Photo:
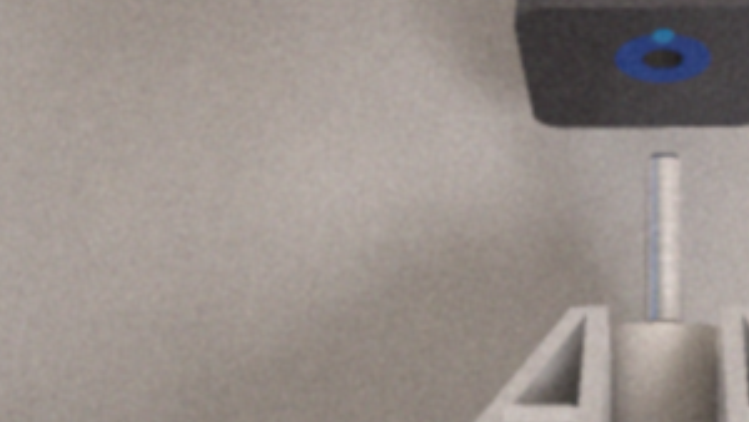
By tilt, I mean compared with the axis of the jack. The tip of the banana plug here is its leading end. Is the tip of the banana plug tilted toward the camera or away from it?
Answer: toward
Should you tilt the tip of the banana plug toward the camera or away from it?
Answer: away
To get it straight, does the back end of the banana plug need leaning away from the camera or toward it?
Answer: Toward the camera
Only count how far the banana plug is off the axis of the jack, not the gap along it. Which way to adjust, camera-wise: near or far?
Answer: Near.
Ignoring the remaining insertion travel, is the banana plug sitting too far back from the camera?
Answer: Yes.
